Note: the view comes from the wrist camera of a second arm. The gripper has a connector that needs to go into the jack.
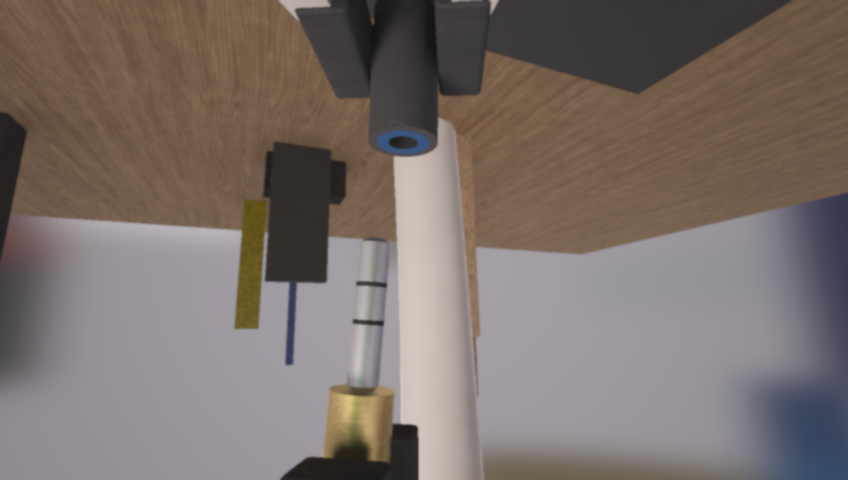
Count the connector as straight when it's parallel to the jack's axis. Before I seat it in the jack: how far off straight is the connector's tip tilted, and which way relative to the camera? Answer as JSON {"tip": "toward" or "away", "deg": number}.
{"tip": "toward", "deg": 2}
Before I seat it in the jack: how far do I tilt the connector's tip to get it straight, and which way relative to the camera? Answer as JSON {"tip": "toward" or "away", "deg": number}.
{"tip": "away", "deg": 2}
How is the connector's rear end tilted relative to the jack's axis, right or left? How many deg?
left, 3°
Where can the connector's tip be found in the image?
(375, 239)
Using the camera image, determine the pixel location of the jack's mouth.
(403, 142)
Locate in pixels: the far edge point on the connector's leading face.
(376, 241)
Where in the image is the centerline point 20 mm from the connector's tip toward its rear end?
(367, 337)
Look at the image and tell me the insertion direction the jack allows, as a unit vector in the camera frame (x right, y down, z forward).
[0.01, -0.98, 0.21]
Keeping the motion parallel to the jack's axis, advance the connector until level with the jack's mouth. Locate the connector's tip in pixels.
(379, 141)
